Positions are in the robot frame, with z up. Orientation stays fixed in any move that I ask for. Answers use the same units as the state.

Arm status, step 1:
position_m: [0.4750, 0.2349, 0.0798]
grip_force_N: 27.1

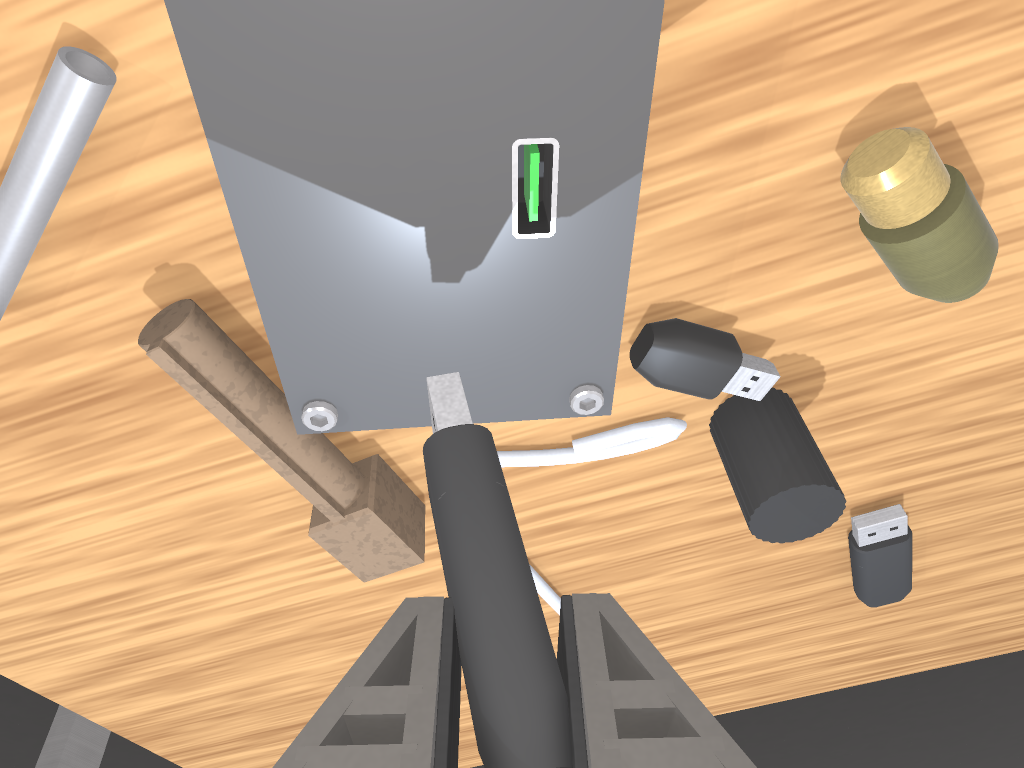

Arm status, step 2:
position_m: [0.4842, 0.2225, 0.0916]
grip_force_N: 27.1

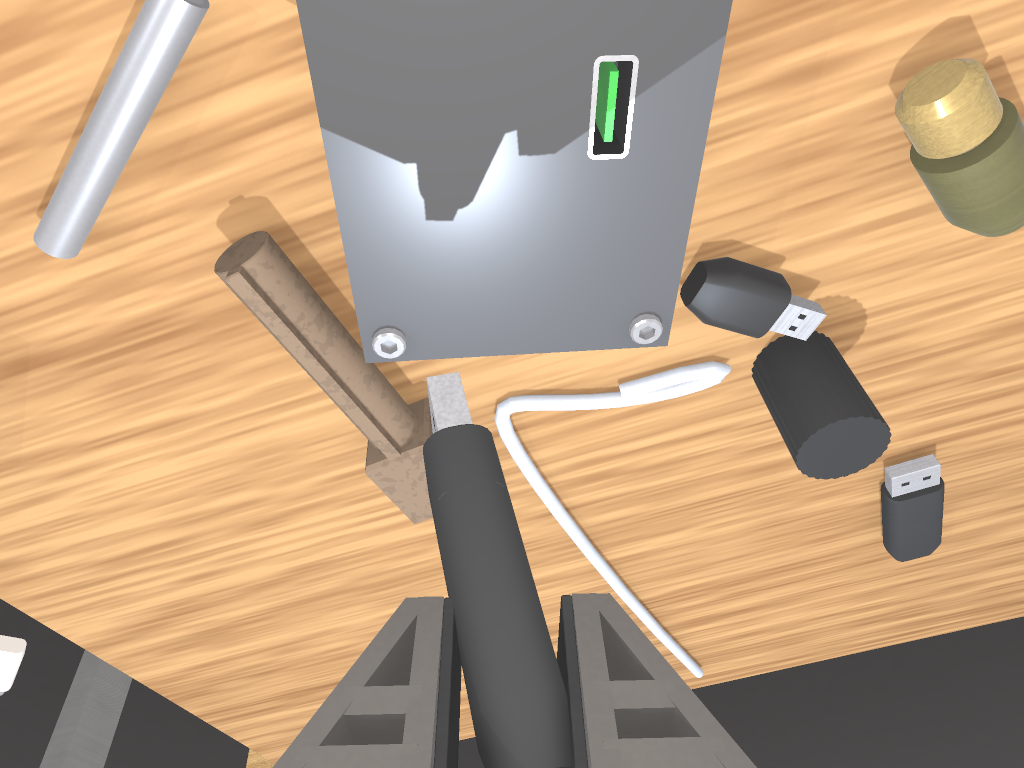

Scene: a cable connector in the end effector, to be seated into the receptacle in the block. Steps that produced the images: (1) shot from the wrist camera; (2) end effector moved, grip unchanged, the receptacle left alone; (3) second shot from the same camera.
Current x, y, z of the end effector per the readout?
[0.4842, 0.2225, 0.0916]
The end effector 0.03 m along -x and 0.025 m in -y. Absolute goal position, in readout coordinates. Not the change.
[0.4542, 0.1975, 0.0916]
